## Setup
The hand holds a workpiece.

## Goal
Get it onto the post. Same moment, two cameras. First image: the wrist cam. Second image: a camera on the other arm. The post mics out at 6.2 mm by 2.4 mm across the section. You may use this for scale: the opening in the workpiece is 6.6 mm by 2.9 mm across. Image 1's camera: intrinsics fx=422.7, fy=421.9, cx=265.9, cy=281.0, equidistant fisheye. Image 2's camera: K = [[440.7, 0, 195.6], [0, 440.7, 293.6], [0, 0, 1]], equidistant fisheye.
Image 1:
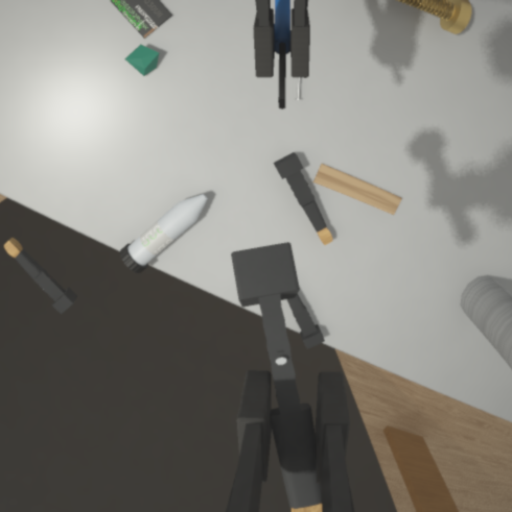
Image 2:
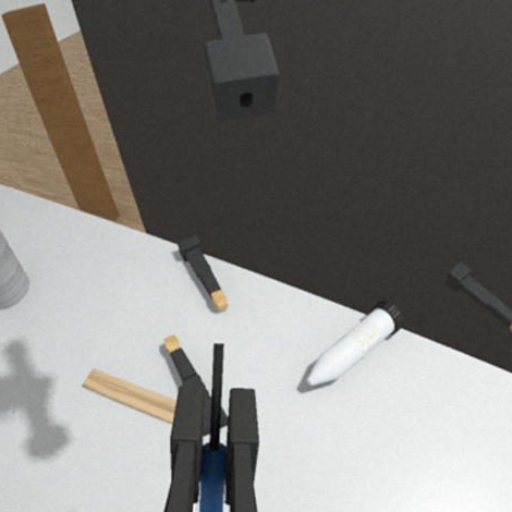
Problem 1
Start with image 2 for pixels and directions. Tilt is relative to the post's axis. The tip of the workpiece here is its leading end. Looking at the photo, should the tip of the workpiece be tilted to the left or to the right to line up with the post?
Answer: To the left.

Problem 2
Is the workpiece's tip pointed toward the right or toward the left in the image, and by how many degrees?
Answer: Toward the right, 12°

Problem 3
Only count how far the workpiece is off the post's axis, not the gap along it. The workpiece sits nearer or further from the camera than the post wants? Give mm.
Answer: Nearer, 13.5 mm.

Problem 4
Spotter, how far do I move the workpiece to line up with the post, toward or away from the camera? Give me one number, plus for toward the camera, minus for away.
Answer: -13.5 mm

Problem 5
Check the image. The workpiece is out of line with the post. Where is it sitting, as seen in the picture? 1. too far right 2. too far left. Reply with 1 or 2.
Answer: 1
